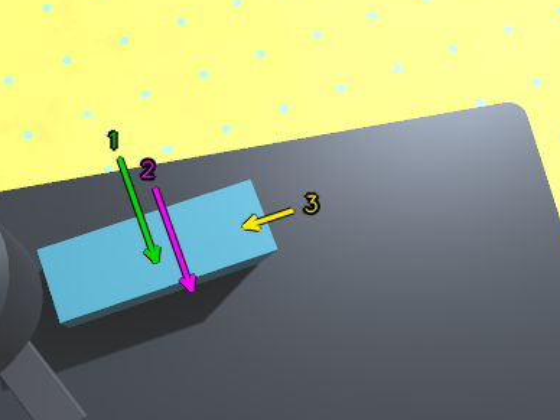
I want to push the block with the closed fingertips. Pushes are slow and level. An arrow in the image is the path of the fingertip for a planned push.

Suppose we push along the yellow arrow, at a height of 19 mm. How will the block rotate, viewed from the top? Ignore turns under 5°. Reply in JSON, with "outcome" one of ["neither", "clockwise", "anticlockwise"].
{"outcome": "neither"}
